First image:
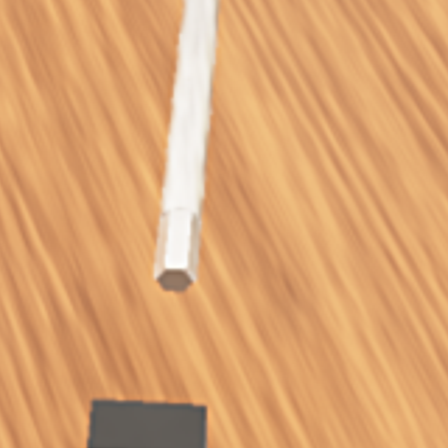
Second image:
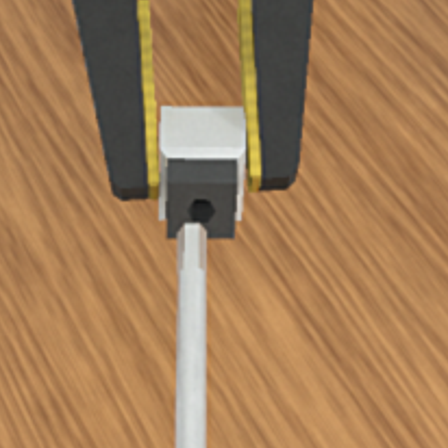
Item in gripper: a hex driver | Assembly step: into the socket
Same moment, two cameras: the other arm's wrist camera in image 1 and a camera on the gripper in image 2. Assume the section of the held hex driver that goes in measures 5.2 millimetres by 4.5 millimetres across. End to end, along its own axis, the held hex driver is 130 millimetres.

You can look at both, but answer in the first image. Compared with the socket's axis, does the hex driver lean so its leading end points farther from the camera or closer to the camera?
Closer
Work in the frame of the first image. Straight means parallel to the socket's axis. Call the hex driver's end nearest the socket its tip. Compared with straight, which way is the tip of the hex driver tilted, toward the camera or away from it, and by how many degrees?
Toward the camera, 14°
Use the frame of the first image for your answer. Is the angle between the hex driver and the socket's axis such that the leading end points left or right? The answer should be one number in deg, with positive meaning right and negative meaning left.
-1
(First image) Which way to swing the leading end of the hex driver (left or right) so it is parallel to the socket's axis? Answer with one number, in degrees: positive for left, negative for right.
-1
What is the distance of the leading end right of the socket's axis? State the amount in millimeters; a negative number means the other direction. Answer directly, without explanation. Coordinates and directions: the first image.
1.4
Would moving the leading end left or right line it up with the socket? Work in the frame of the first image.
Left
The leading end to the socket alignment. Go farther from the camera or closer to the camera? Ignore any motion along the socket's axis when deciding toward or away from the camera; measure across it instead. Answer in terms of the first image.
Farther
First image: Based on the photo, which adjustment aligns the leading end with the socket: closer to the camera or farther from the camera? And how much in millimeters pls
Farther, 6.6 mm
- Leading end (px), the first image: [174, 280]
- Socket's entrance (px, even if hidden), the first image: [151, 423]
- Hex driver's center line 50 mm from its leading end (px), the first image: [199, 27]
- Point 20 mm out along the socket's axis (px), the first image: [163, 278]
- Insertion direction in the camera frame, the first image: [-0.08, 0.90, -0.42]
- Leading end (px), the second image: [192, 231]
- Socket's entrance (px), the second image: [201, 211]
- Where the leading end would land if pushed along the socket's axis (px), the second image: [192, 179]
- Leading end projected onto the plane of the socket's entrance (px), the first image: [165, 400]
